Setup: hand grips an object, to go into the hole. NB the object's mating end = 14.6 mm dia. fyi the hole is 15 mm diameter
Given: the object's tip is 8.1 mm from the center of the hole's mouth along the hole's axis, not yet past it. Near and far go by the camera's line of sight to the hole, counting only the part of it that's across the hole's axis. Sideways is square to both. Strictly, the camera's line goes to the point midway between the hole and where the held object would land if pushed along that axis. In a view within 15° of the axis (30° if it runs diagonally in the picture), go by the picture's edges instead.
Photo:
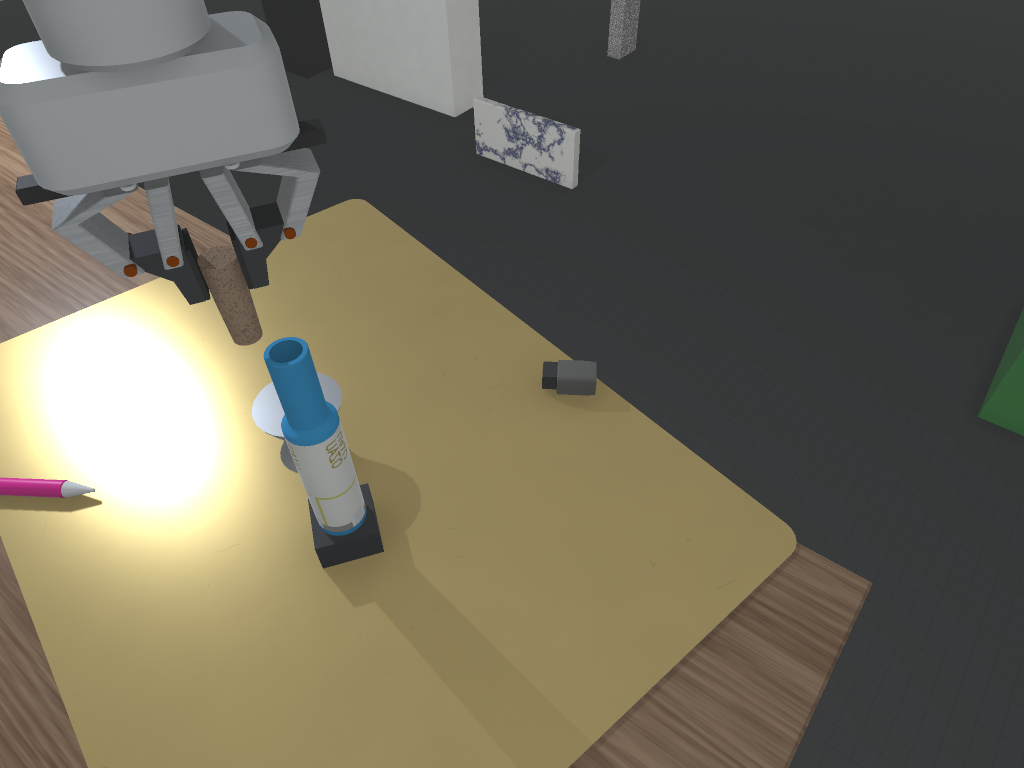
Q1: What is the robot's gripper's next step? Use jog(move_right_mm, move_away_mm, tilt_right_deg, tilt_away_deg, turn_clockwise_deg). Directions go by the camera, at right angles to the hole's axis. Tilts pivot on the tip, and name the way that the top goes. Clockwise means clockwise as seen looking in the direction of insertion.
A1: jog(13.0, -8.2, 0, 0, 0)

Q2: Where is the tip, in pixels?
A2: (247, 335)

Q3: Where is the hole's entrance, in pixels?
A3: (285, 351)

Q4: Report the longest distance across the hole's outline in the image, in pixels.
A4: 35

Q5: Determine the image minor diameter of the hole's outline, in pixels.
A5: 22

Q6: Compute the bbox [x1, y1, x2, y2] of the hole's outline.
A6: [268, 340, 302, 362]

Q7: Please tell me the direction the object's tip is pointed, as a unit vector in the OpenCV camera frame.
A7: [0.02, 0.69, 0.72]

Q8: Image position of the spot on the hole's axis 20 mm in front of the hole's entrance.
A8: (274, 317)

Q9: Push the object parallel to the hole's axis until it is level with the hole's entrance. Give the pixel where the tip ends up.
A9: (253, 349)

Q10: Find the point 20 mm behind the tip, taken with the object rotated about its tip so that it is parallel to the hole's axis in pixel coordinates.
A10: (234, 300)
